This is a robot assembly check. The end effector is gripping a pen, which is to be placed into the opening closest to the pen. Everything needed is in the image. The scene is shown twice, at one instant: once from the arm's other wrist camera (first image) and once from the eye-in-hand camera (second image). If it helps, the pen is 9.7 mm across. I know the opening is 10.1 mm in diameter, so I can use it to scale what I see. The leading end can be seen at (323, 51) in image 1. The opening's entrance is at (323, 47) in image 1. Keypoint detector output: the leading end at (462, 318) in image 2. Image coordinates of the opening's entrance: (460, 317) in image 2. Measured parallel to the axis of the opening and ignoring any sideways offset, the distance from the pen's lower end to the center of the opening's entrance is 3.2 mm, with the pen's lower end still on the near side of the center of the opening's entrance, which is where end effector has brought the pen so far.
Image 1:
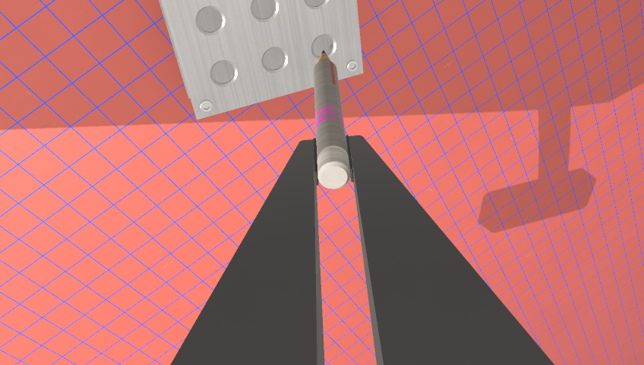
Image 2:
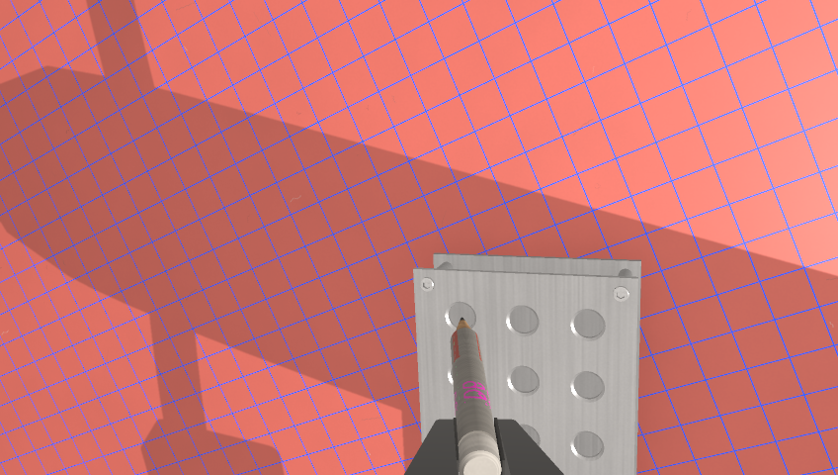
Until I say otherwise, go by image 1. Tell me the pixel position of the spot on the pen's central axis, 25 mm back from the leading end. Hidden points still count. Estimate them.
(325, 74)
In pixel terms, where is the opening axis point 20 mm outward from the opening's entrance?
(340, 62)
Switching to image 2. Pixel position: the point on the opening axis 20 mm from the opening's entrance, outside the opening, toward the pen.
(444, 335)
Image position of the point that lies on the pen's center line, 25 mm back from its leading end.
(465, 344)
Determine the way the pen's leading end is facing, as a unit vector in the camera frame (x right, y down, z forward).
[0.00, -0.24, 0.97]
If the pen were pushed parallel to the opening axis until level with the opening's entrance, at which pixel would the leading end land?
(464, 315)
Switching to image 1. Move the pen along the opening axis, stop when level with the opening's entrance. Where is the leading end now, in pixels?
(321, 49)
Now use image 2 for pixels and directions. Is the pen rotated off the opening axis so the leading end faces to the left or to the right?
left
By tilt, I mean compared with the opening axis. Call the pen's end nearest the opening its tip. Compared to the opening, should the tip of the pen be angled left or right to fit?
Right.
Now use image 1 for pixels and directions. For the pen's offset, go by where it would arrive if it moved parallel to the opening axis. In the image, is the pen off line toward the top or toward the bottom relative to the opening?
Toward the bottom
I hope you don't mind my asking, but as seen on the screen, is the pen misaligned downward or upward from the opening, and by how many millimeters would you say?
Downward, 0.8 mm
